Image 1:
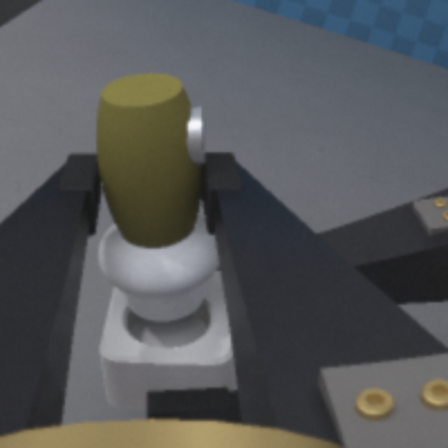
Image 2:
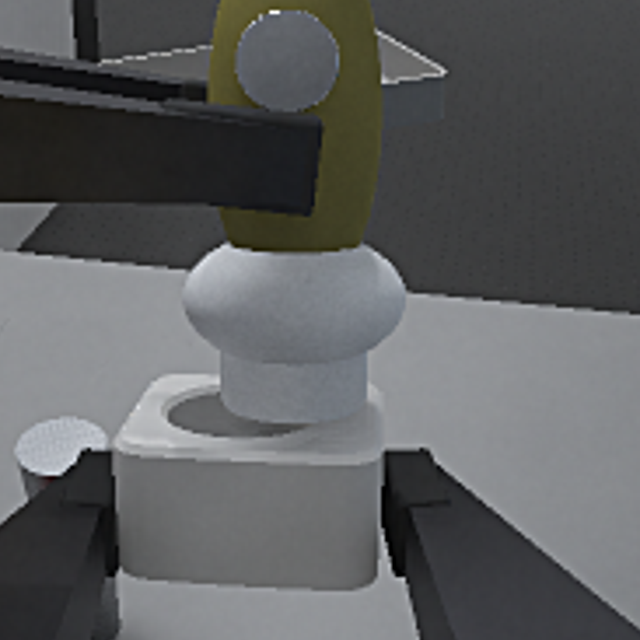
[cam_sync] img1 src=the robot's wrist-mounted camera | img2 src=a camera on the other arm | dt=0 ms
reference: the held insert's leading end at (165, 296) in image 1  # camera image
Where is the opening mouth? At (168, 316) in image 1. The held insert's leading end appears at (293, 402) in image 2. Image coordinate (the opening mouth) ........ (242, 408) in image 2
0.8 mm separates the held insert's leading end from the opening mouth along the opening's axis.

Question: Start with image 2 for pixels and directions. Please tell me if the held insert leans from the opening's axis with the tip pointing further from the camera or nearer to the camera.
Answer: nearer
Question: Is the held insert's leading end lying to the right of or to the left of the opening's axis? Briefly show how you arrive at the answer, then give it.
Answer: Tip at (293, 402), opening at (242, 408)
Gap along the axis ≈ 0.8 mm
Pushed straight in, it lands at (293, 407)
Its miss has a component of 51.2 px to the right
Scale that way ≈ 6.79 px/mm
Offset = 51.2 / 6.79 = 7.5 mm
Answer: right
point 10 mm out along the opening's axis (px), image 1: (166, 288)
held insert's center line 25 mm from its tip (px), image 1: (157, 222)
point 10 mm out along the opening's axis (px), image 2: (242, 343)
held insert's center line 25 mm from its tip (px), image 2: (294, 234)
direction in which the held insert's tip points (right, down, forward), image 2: [0.00, 0.99, 0.14]
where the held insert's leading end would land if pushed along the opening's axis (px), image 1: (165, 298)
